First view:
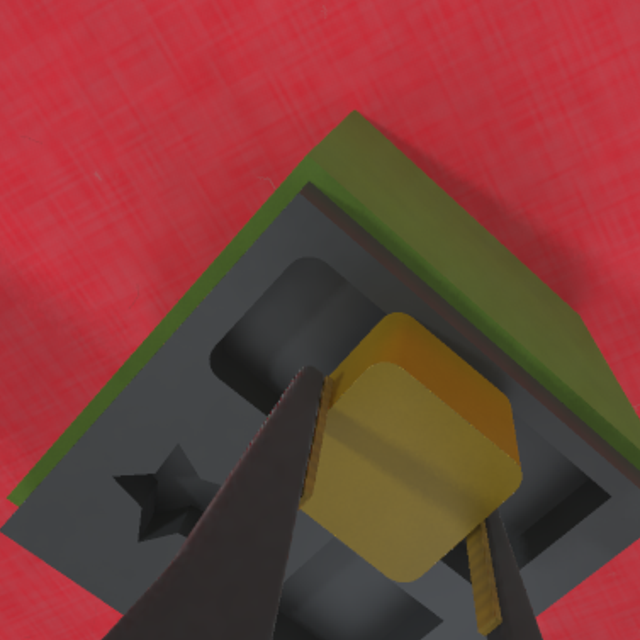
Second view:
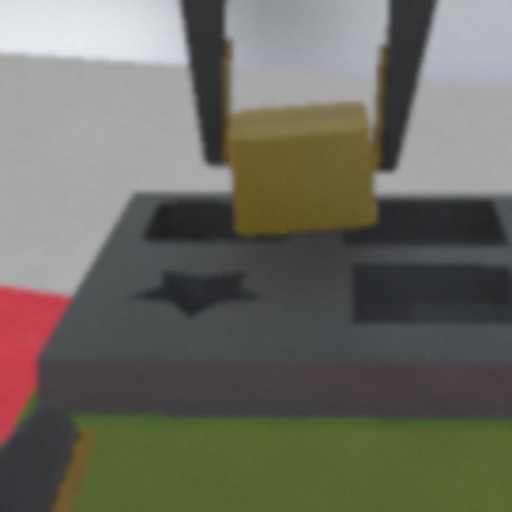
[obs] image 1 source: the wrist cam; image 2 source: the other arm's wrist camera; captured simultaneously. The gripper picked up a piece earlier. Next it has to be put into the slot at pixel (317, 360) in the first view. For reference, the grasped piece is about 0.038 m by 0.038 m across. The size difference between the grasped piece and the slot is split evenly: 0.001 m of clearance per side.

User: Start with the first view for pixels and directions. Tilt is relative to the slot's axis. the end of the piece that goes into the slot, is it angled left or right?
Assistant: right

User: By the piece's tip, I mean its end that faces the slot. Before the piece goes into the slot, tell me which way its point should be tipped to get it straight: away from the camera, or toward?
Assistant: Toward

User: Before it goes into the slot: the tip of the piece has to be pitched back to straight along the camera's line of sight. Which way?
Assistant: Toward the lens

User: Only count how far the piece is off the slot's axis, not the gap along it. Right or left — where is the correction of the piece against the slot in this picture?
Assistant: Left

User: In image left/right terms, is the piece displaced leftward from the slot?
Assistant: No

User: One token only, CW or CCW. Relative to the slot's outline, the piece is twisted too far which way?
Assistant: CCW

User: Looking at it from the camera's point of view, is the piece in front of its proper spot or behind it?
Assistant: behind

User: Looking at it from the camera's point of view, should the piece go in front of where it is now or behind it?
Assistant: front

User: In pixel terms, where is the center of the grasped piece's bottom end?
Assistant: x=405, y=410

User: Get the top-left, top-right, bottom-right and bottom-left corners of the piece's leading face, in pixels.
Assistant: x=396, y=303, x=520, y=407, x=413, y=508, x=294, y=413

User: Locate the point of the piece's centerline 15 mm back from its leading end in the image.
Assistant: x=399, y=446

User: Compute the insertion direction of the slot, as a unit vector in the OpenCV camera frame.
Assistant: [0.04, -0.29, 0.95]

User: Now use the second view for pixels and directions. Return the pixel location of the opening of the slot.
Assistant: x=221, y=220

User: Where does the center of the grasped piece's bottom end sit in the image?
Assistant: x=305, y=210

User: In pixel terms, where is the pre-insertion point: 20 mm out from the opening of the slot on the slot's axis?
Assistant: x=219, y=150

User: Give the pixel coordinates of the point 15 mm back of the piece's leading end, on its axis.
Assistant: x=301, y=158

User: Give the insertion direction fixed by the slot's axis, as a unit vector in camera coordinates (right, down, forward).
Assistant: [0.00, 0.96, 0.30]

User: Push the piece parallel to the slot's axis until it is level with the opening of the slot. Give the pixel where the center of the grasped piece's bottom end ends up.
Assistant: x=305, y=215

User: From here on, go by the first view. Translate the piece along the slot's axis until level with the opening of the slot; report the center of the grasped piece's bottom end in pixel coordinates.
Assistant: x=405, y=406
